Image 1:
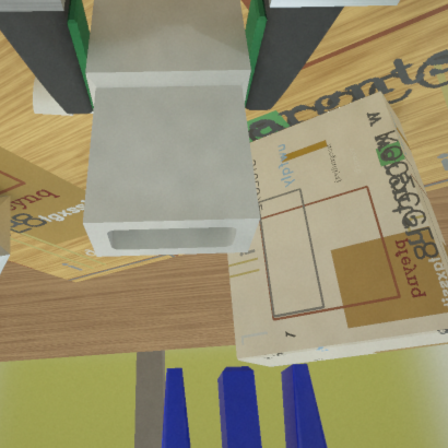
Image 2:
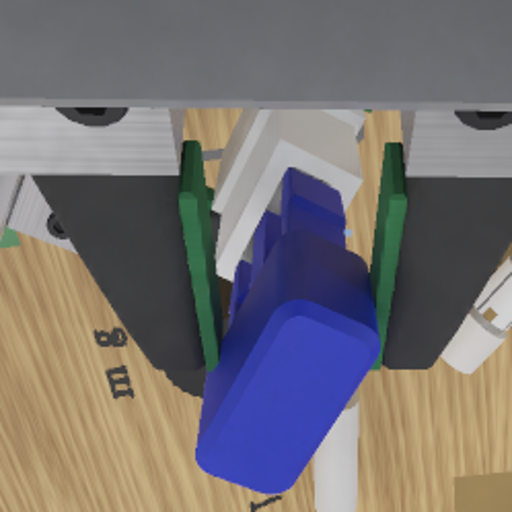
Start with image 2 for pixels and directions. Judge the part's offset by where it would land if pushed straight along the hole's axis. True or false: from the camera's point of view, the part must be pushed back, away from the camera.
True
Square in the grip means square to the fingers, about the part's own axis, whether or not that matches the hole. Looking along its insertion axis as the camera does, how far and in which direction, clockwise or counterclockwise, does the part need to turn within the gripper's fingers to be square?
It needs to turn 27° counterclockwise in the fingers.
